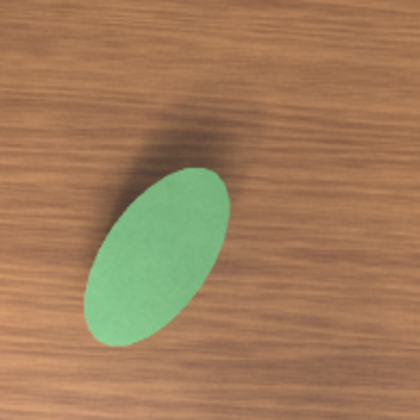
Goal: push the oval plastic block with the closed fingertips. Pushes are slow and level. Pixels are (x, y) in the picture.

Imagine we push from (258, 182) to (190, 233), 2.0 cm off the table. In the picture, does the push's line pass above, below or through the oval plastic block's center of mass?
Through it

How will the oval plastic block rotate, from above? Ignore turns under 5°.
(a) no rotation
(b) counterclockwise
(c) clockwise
a
